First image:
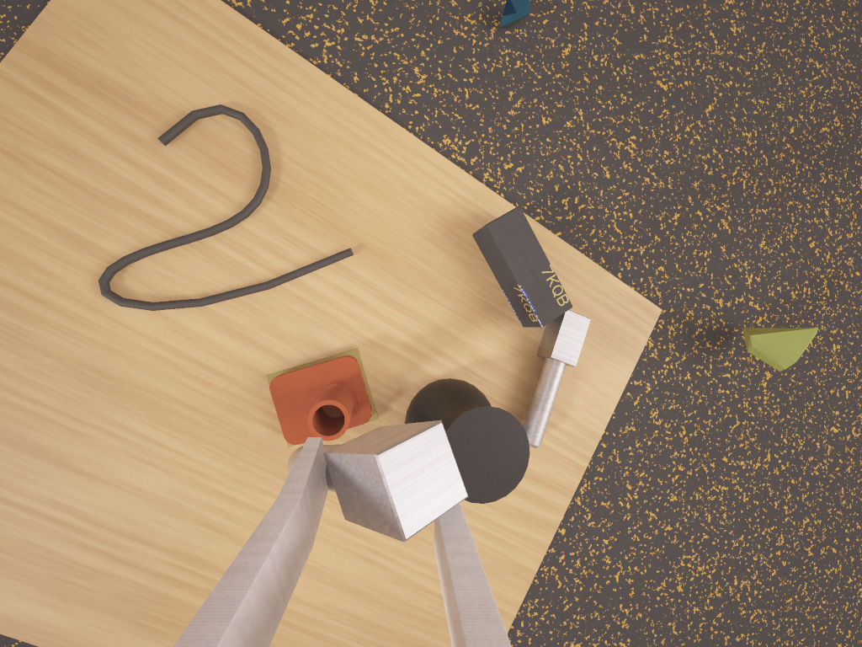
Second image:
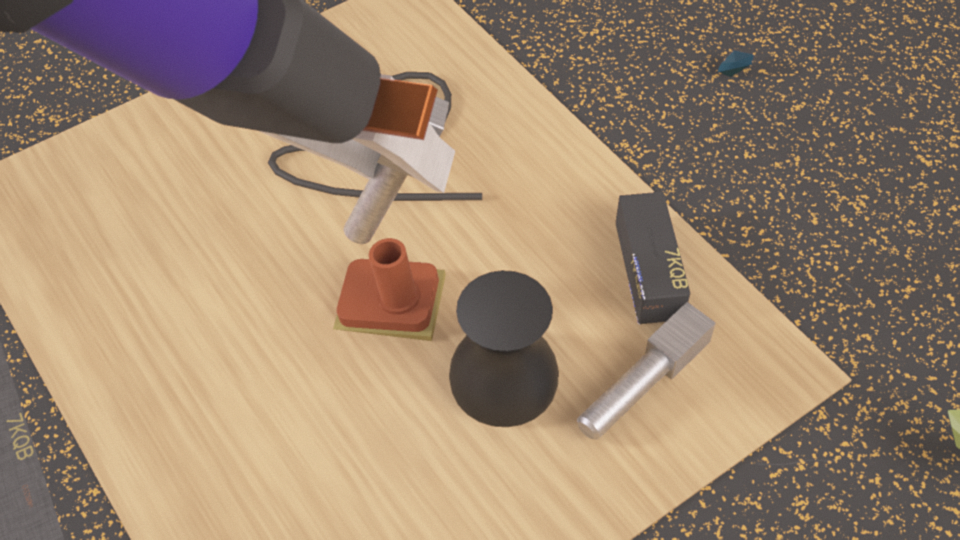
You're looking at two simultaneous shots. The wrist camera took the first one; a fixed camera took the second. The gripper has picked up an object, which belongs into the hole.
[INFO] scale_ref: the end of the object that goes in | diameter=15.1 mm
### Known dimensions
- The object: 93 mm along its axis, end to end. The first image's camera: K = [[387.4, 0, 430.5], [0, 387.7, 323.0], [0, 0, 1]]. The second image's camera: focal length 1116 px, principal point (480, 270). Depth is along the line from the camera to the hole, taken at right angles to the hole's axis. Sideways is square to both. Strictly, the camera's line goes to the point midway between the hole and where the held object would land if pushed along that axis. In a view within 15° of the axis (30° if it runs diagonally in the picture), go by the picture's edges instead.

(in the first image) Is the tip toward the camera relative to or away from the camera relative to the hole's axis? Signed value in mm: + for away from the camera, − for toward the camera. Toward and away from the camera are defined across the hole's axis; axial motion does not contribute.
13.3
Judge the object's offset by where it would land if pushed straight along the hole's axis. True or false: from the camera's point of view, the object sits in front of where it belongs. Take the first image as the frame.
False
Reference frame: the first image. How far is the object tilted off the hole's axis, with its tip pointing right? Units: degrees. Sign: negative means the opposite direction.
-16
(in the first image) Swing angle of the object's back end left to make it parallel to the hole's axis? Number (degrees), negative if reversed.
16
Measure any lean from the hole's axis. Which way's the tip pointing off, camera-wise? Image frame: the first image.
Away from the camera.
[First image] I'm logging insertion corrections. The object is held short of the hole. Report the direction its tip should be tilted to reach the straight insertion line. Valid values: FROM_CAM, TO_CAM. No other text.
TO_CAM
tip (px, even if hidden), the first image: (304, 464)
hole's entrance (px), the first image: (328, 420)
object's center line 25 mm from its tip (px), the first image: (324, 466)
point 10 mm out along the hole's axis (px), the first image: (326, 426)
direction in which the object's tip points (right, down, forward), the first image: [-0.55, 0.26, 0.79]
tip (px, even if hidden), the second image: (356, 234)
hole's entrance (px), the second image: (387, 252)
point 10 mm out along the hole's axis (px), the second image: (384, 241)
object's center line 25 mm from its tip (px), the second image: (373, 203)
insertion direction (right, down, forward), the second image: [0.10, 0.59, 0.80]
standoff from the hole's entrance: 26.0 mm
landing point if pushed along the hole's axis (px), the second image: (365, 265)
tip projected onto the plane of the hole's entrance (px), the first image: (314, 444)
